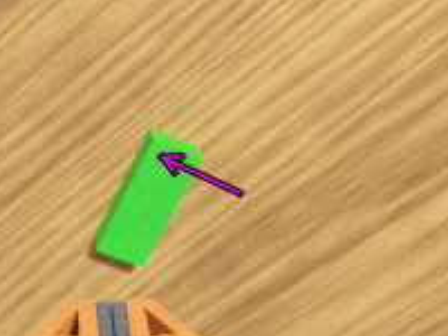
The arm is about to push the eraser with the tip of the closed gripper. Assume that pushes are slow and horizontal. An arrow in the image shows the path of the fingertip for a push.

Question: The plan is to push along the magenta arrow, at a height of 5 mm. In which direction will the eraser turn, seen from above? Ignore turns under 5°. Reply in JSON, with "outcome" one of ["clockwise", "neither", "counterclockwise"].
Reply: {"outcome": "counterclockwise"}
